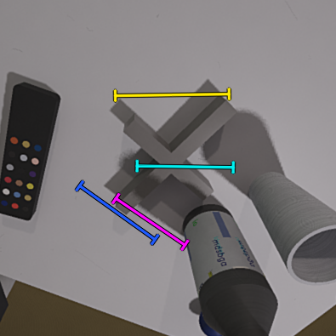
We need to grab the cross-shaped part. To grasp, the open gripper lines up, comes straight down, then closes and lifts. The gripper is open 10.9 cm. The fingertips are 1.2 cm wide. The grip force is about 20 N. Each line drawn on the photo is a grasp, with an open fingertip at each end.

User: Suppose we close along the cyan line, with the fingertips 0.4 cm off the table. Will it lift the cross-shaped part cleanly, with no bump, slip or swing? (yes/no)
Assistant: yes
